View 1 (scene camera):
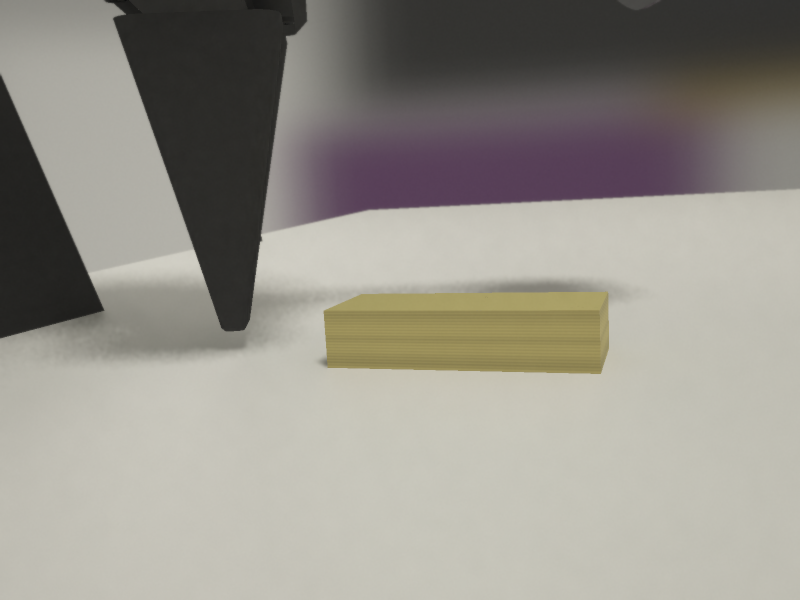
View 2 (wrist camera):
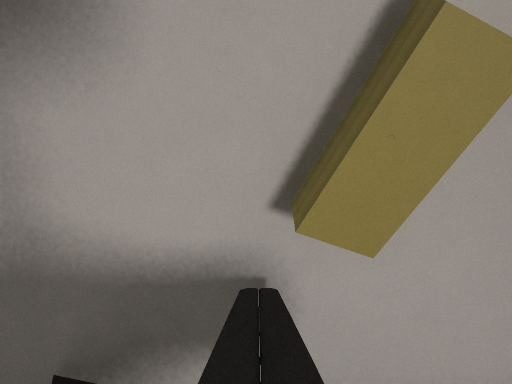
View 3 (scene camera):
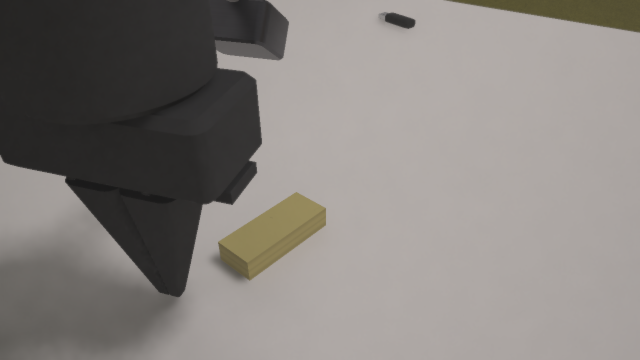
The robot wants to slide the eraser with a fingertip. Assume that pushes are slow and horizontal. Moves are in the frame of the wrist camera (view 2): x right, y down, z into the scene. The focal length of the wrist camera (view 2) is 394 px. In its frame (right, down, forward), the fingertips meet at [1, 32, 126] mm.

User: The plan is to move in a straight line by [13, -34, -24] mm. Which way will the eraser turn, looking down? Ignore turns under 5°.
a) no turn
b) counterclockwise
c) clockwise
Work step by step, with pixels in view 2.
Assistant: The push goes from [258, 293] to [309, 184].
In view 2, it goes mostly up.
The center of mass is at [393, 142].
The push's line passes left of the center of mass.
Pushing up, left of the center of mass, turns it clockwise.
Answer: c
